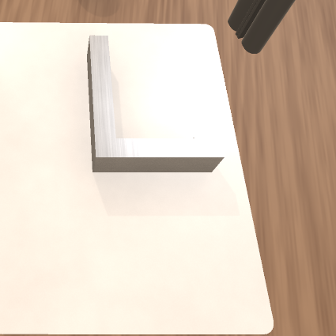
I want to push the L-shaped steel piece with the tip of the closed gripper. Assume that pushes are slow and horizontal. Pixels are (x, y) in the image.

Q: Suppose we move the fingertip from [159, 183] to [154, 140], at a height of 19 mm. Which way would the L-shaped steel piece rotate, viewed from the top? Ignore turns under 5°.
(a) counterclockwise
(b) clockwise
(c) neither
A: a
